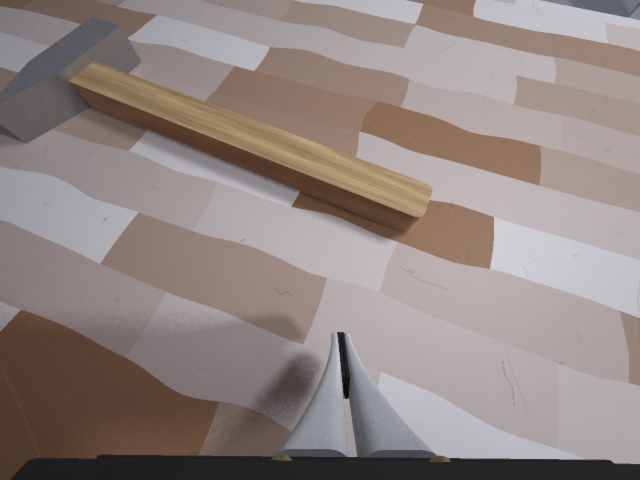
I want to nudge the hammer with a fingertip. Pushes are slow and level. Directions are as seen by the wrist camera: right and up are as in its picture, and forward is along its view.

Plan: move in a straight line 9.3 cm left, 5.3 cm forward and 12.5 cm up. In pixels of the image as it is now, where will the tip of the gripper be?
(183, 107)

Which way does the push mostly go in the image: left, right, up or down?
up

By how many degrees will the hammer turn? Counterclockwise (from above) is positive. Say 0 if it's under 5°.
12

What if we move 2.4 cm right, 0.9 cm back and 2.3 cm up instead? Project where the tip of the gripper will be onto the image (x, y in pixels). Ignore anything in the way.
(403, 289)
